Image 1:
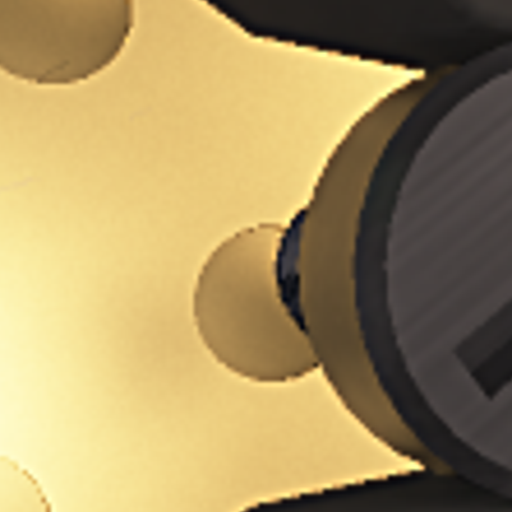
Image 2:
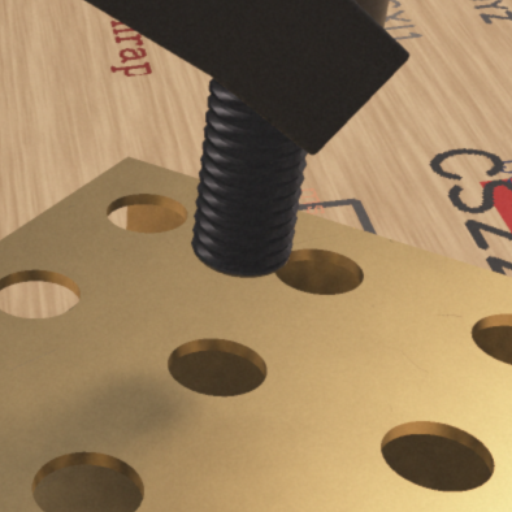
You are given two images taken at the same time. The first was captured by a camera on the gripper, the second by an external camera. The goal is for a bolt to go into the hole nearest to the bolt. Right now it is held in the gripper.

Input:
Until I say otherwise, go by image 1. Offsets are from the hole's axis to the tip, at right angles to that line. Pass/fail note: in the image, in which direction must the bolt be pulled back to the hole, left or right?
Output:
Left

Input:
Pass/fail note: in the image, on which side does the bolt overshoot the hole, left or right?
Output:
Right

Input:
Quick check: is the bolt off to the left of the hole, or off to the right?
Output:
It's off to the right.

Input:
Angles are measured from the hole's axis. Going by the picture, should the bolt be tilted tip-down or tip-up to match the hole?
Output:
tip-down

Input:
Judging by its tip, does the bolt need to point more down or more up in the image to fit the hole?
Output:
down

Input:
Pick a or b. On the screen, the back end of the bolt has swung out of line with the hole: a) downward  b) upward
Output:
a

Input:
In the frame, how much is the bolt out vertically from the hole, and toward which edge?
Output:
2.2 mm, toward the top edge
